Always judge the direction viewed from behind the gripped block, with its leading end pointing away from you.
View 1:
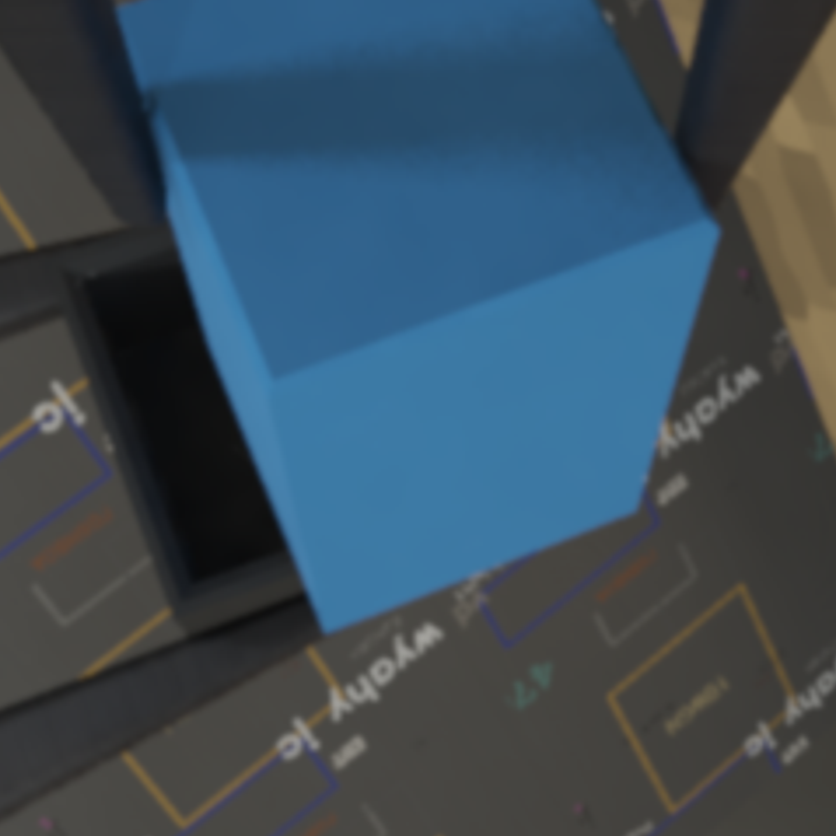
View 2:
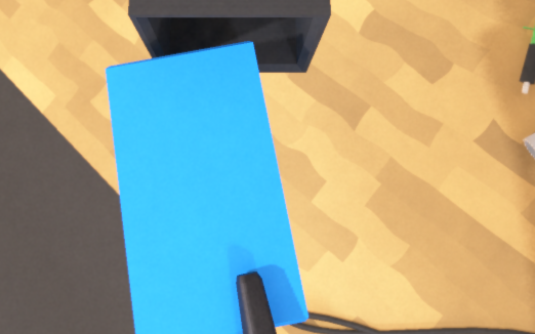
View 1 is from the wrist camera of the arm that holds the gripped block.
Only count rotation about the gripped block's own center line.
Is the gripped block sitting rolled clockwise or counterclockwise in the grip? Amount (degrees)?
counterclockwise, 22 deg

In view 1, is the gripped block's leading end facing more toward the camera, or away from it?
away

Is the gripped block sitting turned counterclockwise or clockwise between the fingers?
counterclockwise
